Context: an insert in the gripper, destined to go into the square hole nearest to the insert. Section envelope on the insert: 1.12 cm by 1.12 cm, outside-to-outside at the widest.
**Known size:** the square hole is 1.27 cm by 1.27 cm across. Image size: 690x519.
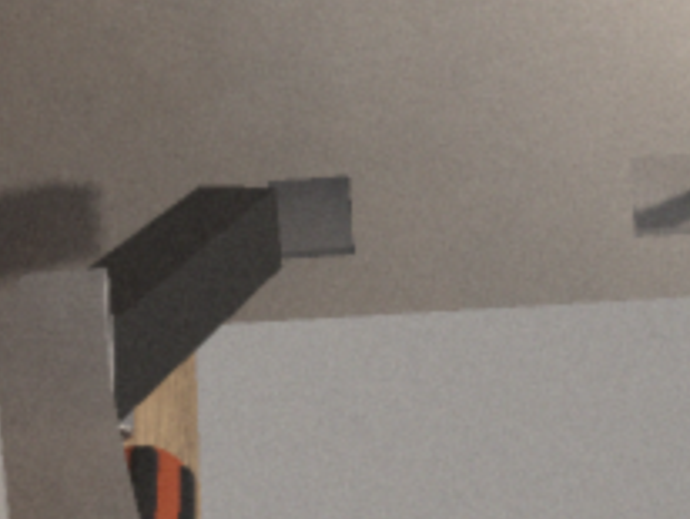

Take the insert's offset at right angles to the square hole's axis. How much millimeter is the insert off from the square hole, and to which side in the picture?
11 mm to the left

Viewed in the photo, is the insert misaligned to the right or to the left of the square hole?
Left

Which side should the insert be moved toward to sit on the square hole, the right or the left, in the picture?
right

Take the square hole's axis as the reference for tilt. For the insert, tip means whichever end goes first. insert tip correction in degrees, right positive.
-20

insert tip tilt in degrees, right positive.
20

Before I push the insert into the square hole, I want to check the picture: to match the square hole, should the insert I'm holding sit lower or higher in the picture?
lower

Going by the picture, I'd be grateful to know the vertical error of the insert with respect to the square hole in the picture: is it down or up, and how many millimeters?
Up, 9 mm

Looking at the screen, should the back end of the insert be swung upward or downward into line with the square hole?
upward

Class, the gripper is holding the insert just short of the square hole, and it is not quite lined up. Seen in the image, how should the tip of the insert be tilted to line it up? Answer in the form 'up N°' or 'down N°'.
down 2°

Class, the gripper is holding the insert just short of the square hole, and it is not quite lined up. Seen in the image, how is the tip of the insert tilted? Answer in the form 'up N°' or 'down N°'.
up 2°
